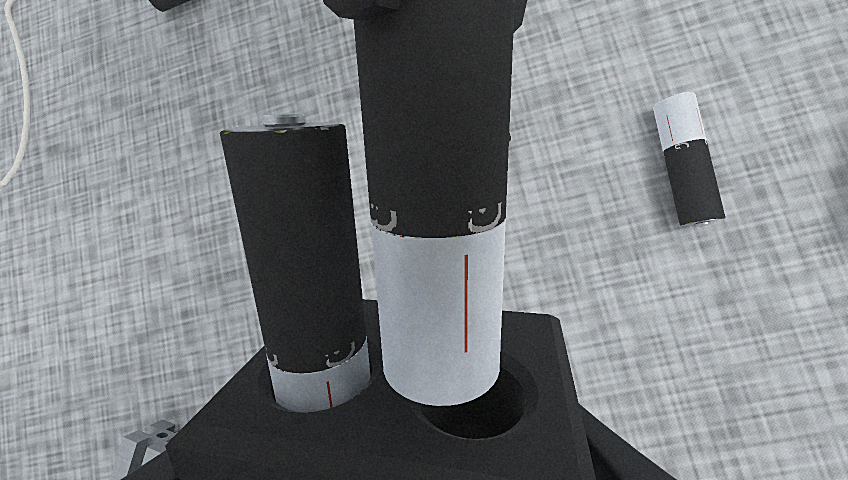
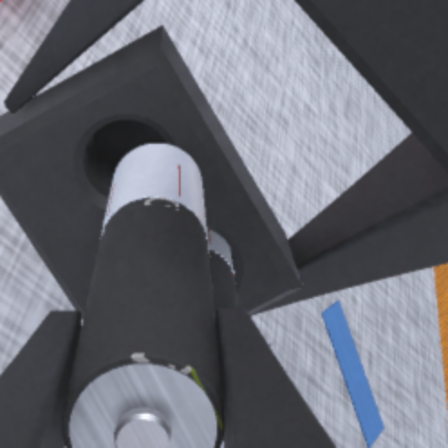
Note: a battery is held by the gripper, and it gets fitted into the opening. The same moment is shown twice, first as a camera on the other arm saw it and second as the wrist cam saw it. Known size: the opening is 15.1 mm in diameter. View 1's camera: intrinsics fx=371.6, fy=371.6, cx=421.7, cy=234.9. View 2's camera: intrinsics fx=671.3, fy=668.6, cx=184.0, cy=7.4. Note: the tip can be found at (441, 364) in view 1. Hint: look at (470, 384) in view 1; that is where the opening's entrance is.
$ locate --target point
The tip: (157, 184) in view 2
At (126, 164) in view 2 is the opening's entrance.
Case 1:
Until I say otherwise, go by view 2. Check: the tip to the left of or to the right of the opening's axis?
Right

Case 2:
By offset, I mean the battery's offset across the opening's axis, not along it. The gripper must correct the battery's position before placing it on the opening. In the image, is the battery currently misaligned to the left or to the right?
To the right

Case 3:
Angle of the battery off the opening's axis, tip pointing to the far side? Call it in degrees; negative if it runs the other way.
0

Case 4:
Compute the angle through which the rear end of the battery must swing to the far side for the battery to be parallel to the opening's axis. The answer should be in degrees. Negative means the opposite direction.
0
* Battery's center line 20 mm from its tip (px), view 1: (437, 209)
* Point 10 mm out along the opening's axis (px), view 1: (471, 322)
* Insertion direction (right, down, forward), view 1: [0.04, 0.94, 0.33]
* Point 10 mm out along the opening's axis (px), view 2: (121, 190)
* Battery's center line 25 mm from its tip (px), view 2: (152, 270)
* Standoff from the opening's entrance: 6.4 mm
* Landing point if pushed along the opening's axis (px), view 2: (158, 168)
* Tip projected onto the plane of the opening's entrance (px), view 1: (441, 405)
